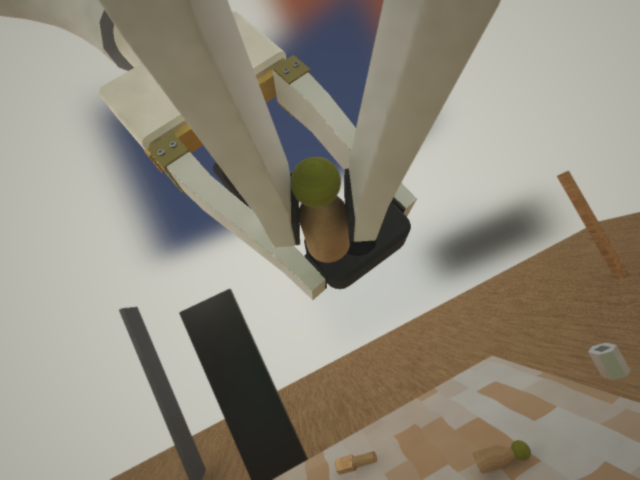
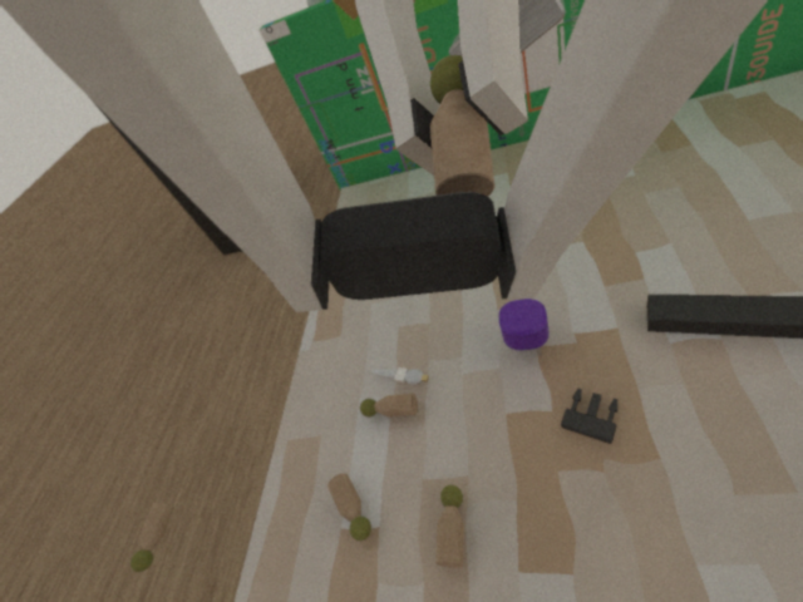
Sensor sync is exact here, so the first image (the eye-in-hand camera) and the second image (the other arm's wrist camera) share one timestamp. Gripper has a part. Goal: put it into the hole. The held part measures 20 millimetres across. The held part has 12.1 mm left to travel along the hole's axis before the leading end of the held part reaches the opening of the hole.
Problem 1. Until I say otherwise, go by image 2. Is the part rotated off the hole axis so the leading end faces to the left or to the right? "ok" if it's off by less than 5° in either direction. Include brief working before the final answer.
Leading end at (465, 191)
50 mm back along its center line: (453, 74)
If it were straight, that would be at (451, 86)
The difference has a component of 2.7 px to the right
At about 2.67 px/mm, that's 2.7 / 2.67 = 1.0 mm
Its back end leans asin(1.0 / 50) = 1° that way, so its leading end points to the left
=> ok
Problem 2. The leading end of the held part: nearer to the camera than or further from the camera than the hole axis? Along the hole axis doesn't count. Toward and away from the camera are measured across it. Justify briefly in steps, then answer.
Image 2: leading end at (465, 191), hole at (418, 230)
Image 1: leading end at (328, 243), hole at (357, 237)
Let g be the gap along the axis, d the offset away from image 2's camera, and s the offset to the right in image 2
s ≈ 16.8 mm
In image 2 it looks 11.7 mm out along the axis: 0.84 g - 0.55 d + 0.04 s = 11.7
In image 1 it looks -13.0 mm across the axis (right is positive): 0.72 d - 0.7 s = -13.0
Solving: g = 12.0 mm, d = -1.7 mm
=> nearer
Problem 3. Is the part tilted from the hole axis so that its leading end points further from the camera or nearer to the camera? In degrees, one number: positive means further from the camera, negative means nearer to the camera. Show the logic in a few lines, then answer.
Leading end at (465, 191)
50 mm back along its center line: (453, 74)
If it were straight, that would be at (451, 86)
The difference has a component of 12.3 px nearer to the camera
At about 2.27 px/mm, that's 12.3 / 2.27 = 5.4 mm
Its back end leans asin(5.4 / 50) = 6° that way, so its leading end points further from the camera
=> 6
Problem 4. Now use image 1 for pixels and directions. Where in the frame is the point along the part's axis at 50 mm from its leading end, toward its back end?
(314, 176)
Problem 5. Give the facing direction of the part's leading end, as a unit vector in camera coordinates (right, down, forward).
[0.12, 0.48, 0.87]
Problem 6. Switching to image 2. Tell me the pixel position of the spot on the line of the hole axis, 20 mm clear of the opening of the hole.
(414, 182)
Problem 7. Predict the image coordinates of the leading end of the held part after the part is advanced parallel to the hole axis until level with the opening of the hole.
(469, 221)
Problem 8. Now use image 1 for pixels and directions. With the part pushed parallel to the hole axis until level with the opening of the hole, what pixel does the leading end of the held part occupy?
(329, 253)
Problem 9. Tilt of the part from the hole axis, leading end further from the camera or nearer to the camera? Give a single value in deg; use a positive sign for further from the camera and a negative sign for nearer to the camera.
-4
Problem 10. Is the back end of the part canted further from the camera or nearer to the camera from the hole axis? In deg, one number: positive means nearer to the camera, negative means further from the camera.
-4
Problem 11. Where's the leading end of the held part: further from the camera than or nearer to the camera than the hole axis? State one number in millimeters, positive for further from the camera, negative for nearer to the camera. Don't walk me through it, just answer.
-9.6
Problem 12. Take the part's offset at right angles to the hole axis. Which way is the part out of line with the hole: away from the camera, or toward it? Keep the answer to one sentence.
It is out of line toward the camera.
